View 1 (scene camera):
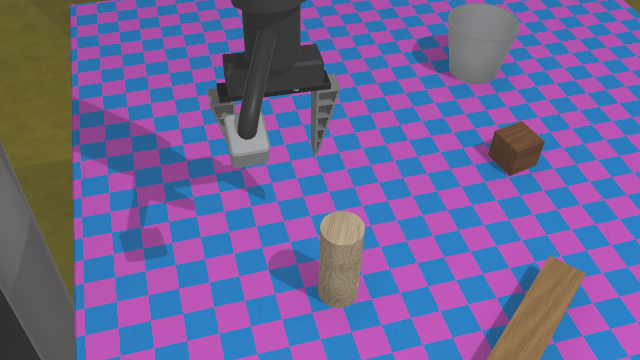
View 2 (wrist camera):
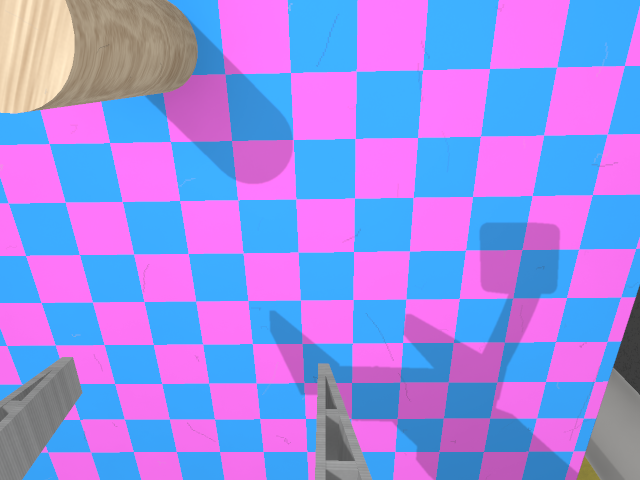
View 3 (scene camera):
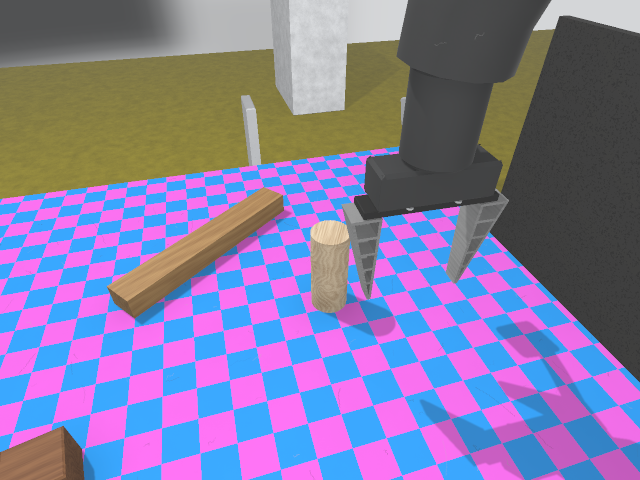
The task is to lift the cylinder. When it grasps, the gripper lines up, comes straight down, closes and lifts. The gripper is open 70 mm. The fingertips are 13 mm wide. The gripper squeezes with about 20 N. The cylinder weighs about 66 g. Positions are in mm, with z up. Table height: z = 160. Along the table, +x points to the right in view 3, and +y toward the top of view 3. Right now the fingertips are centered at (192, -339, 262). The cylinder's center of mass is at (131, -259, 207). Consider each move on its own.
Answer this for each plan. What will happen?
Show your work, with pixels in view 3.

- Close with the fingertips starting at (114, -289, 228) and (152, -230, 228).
Open fingertips: (312, 272) and (349, 234)
Their height above the table: 68 mm
Way in: clear.
The fingers overlap it by 26 mm from their tips.
Width at the pads: 38 mm
Once gripped, the pads press on it head-on.
Weight: about 66 g
Center of mass: (329, 268), 2 mm horizontally from the middle of where it's gripped
The pads can hold that.
Answer: It's held firmly, and lifts cleanly.

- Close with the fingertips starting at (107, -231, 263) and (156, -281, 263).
Open fingertips: (305, 208) and (358, 239)
Their height above the table: 103 mm
Way in: clear.
Between the pads: nothing. They close 8 mm short of it.
Answer: The fingers miss it, and close on air.
